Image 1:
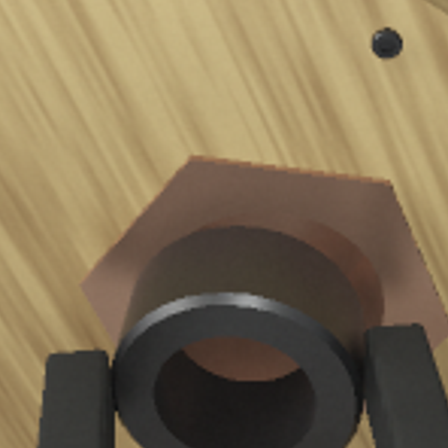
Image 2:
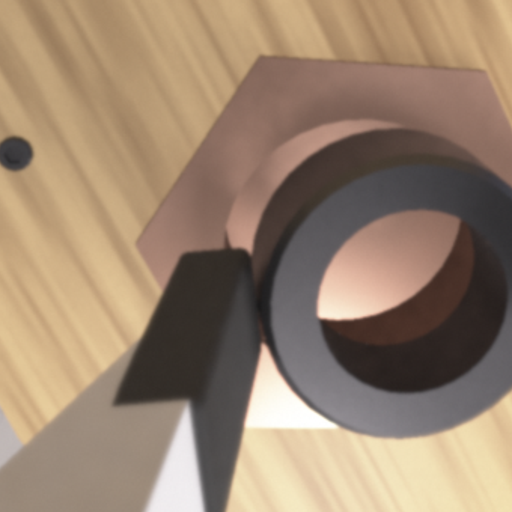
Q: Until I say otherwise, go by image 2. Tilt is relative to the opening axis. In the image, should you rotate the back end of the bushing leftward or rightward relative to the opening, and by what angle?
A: Leftward, 3°
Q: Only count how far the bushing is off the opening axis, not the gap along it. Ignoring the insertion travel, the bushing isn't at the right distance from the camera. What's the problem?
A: It's too far from the camera.
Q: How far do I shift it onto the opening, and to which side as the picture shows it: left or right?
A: 2.8 mm to the left
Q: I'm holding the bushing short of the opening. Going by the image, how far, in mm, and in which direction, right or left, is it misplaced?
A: 2.8 mm, right
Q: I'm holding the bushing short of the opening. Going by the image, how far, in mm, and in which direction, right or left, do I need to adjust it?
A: 2.8 mm, left
